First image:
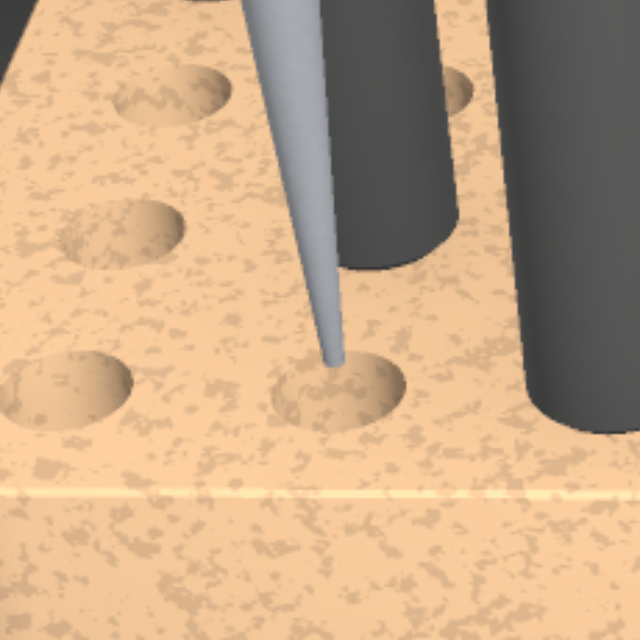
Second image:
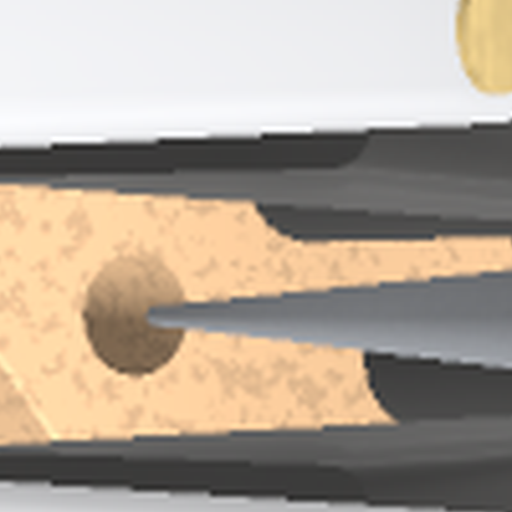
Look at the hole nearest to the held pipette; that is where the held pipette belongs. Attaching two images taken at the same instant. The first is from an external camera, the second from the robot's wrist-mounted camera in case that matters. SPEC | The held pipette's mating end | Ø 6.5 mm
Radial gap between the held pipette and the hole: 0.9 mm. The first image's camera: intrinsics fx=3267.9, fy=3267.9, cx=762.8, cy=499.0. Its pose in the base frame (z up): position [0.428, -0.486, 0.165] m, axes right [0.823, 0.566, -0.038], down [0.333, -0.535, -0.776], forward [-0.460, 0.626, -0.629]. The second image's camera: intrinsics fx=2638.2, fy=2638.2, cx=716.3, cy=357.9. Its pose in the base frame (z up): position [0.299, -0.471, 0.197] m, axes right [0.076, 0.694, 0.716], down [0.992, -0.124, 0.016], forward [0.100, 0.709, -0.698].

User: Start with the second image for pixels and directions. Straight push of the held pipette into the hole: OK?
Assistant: Yes. It's lined up and straight, so push it straight in.
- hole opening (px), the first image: (338, 390)
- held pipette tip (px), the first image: (334, 361)
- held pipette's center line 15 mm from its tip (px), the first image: (303, 155)
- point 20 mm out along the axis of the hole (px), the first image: (297, 115)
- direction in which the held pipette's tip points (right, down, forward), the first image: [0.04, 0.78, 0.63]
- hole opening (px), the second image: (136, 314)
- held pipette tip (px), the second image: (154, 315)
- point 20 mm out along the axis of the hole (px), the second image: (315, 315)
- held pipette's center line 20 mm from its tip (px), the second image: (337, 317)
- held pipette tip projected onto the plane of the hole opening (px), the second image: (135, 315)
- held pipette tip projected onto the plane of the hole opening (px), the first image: (338, 391)
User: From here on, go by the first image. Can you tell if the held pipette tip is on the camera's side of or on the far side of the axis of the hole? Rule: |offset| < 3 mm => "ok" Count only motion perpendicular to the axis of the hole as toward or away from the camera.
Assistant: ok
